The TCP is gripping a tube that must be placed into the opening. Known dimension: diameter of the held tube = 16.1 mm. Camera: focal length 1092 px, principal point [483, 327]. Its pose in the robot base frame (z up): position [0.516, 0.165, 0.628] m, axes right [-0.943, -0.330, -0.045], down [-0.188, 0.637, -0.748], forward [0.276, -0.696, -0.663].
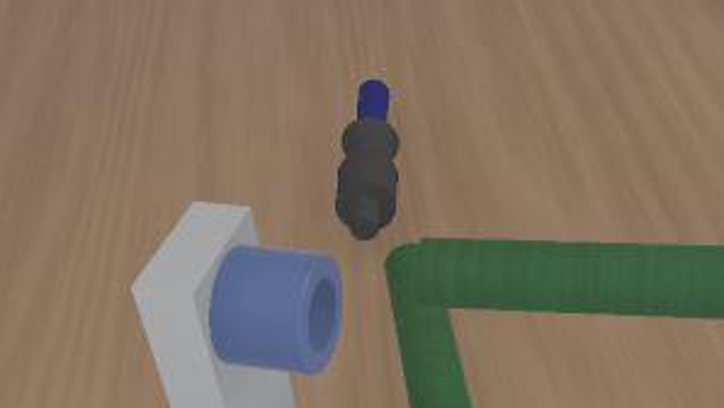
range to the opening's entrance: 23.2 cm
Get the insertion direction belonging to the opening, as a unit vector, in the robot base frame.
[0.99, 0.11, 0.00]
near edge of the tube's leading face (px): [414, 270]
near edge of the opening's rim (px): [308, 314]
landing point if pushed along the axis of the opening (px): [365, 265]
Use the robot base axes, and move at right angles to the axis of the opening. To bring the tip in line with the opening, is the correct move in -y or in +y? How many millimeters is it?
+y, 26 mm
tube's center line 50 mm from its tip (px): [642, 279]
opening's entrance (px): [322, 314]
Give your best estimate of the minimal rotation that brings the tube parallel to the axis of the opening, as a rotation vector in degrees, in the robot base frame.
[0, -3, -3]
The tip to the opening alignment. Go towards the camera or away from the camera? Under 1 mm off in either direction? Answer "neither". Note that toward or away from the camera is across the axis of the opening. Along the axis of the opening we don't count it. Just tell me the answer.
towards
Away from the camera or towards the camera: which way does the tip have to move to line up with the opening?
towards
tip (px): [423, 272]
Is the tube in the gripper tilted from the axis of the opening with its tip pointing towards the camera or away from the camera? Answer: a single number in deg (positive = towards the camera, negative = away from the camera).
1
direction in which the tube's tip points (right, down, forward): [-0.98, -0.04, 0.19]
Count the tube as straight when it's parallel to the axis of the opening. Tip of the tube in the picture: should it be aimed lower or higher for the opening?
higher
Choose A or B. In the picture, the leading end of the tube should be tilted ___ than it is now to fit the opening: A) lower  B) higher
B
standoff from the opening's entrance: 14 mm
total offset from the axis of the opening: 28 mm
